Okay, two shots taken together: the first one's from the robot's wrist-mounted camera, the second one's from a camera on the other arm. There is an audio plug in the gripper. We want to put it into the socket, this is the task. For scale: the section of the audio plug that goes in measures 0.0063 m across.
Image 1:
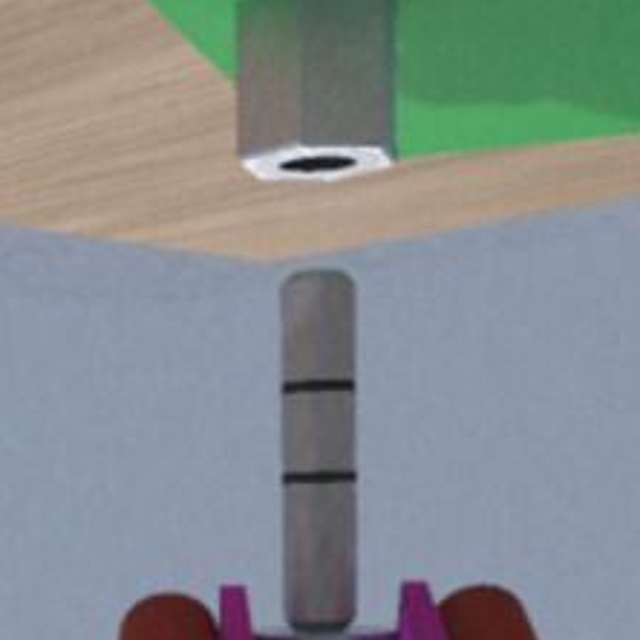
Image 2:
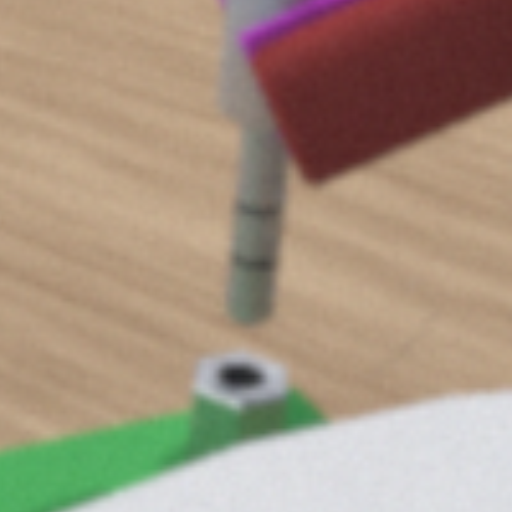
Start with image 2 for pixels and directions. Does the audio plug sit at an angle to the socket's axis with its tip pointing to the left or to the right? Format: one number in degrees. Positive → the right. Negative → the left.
0

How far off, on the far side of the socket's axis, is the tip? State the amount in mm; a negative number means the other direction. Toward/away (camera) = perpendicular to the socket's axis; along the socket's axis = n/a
0.1
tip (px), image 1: [317, 273]
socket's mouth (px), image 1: [317, 163]
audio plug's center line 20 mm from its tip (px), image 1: [319, 513]
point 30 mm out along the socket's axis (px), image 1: [320, 526]
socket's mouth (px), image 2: [241, 376]
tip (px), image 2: [248, 317]
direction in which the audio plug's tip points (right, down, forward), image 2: [-0.04, 0.87, 0.50]
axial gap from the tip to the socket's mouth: 8.9 mm
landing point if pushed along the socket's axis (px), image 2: [242, 376]
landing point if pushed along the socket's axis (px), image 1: [317, 163]

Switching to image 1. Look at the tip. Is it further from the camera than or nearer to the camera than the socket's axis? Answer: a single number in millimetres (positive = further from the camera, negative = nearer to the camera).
-0.1
